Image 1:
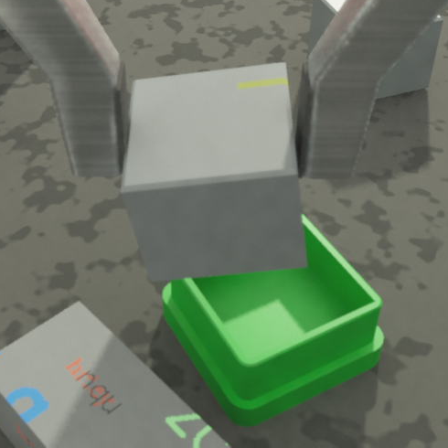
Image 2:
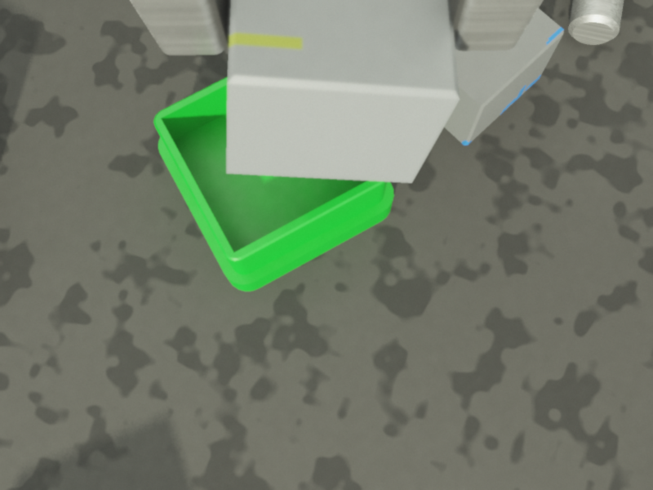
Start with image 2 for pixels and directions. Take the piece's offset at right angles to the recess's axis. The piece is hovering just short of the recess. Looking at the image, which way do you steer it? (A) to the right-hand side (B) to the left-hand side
B
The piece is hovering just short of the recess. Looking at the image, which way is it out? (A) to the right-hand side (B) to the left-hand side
A
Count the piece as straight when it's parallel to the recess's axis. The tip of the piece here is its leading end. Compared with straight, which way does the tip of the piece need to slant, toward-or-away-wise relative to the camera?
Away from the camera
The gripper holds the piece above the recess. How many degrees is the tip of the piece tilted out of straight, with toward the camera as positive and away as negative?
+4°
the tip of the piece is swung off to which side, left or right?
left
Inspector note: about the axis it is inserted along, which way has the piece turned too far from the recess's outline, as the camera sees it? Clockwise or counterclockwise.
clockwise
